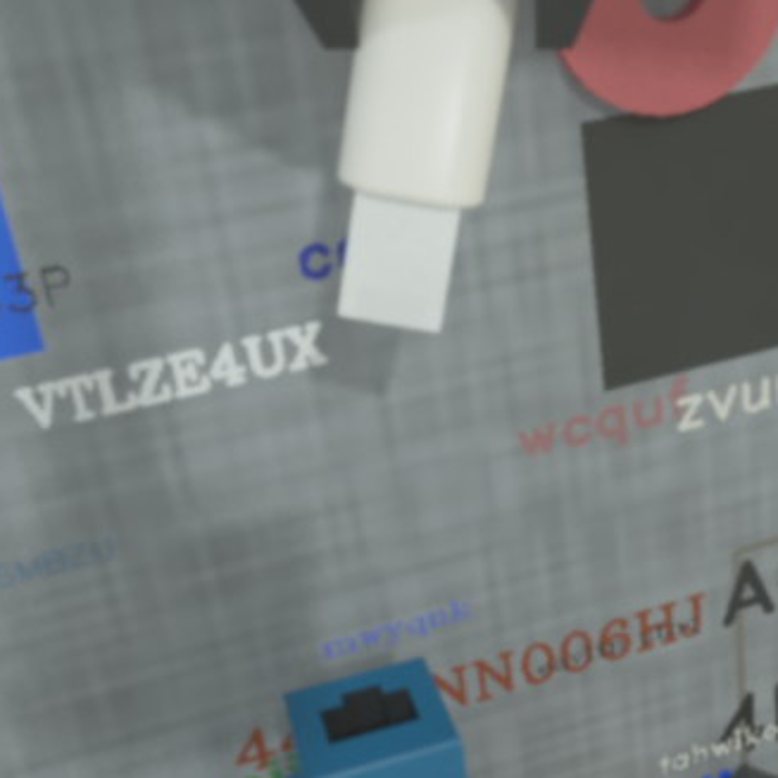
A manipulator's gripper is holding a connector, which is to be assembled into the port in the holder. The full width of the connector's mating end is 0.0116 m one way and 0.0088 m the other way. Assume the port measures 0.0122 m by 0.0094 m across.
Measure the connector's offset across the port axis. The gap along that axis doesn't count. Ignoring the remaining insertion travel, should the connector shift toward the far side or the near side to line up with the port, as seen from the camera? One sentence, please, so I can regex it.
It should shift toward the near side.

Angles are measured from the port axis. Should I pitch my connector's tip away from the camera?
Yes.

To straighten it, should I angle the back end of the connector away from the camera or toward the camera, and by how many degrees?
Toward the camera, 5 degrees

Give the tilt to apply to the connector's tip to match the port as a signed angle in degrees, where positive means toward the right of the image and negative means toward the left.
+16°

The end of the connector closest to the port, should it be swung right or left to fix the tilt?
It should be swung right.

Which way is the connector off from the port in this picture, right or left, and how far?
Right, 10 mm

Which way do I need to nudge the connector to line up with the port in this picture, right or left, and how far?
Left, 10 mm

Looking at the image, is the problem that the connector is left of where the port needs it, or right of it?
It's right of it.
